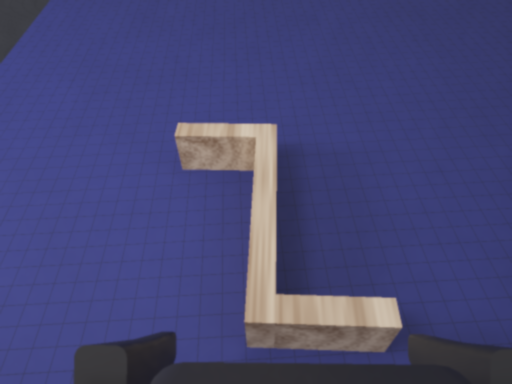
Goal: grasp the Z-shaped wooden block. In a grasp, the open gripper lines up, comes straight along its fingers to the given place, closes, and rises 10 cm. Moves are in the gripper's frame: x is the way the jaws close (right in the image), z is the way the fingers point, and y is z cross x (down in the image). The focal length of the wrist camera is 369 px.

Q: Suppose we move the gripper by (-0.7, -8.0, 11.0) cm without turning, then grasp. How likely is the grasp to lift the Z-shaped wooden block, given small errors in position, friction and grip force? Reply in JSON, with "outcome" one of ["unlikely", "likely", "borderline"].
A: {"outcome": "likely"}
